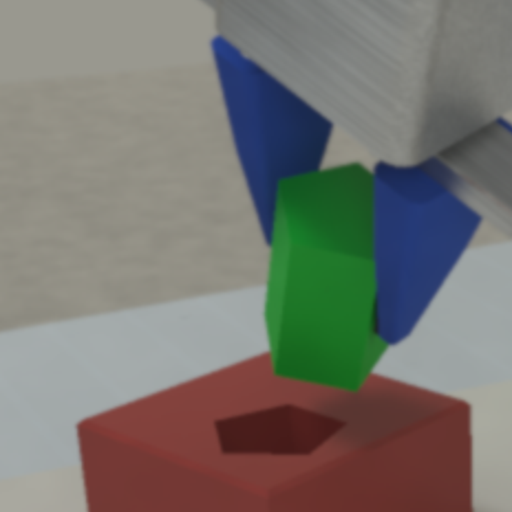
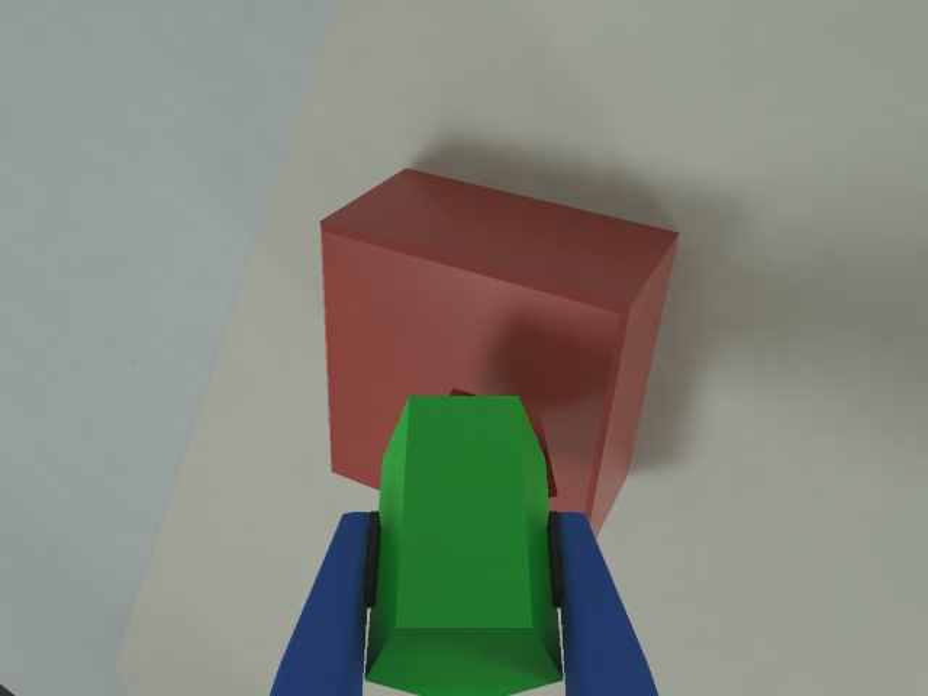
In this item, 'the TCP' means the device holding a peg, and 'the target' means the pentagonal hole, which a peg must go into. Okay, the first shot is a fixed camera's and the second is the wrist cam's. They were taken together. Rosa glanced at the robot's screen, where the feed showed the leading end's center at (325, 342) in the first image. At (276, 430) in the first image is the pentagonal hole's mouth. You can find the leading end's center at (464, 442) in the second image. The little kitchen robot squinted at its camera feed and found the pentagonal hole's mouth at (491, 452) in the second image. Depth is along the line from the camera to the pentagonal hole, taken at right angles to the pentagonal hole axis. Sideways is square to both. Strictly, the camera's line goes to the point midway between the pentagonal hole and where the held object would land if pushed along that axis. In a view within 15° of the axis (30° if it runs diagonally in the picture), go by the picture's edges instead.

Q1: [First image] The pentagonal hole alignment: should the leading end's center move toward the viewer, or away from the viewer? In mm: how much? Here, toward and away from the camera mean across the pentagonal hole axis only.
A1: toward, 10 mm
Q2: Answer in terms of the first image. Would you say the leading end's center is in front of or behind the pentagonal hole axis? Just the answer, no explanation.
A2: behind
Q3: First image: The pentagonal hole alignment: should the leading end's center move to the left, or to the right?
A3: left
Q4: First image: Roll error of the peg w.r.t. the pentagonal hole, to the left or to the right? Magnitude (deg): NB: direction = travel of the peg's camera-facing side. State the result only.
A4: 0.0°
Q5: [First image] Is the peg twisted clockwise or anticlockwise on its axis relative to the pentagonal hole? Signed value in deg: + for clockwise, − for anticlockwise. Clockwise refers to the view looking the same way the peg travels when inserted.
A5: 0.0
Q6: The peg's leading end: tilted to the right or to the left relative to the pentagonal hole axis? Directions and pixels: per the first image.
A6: left
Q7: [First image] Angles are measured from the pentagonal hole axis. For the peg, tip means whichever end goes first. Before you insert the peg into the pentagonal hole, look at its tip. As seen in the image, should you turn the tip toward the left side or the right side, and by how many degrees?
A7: The right side, 7.7 degrees
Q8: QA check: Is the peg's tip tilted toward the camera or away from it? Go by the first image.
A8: The tip is tilted 28.7° away from the camera.
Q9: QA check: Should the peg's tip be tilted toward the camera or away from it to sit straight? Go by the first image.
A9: The tip should be tilted 28.7° toward the camera.
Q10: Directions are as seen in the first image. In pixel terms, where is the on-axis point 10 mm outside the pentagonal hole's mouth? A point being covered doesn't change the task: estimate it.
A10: (273, 389)
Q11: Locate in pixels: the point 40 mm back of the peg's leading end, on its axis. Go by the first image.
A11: (345, 216)
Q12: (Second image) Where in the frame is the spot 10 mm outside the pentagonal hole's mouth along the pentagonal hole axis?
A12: (470, 481)
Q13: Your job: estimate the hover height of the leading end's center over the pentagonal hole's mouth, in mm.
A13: 17 mm
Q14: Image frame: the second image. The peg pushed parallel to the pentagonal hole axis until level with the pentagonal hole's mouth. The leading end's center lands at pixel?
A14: (502, 393)
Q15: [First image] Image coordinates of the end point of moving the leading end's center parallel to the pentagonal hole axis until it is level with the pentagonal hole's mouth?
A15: (329, 411)
